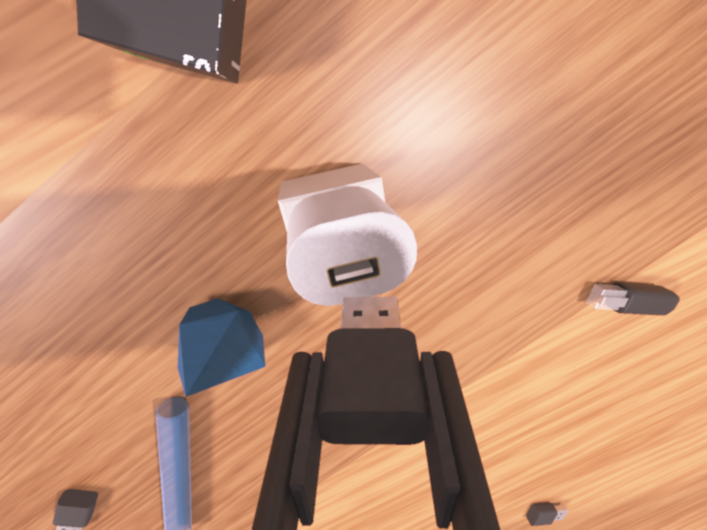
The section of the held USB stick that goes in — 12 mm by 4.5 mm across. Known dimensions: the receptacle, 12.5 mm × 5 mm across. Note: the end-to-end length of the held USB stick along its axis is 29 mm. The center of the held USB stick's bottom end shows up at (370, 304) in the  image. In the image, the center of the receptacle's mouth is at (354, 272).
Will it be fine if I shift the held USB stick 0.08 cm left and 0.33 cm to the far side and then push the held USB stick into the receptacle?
Not yet. That move goes the wrong way. Swing the held USB stick's tail end 13° right and 5° to the near side, pivoting on its tip. Twist it 8° counterclockwise, as seen from its tail end. Shift the held USB stick 0.08 cm left and 0.33 cm to the near side. Then slide it straight in.
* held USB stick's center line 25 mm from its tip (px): (372, 403)
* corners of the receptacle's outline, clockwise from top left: (327, 269), (376, 257), (379, 275), (331, 286)
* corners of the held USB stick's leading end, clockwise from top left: (343, 296), (397, 295), (397, 311), (344, 311)
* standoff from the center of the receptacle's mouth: 1.11 cm
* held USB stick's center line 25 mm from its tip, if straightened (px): (403, 385)
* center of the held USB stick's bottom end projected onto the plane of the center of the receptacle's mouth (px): (361, 281)
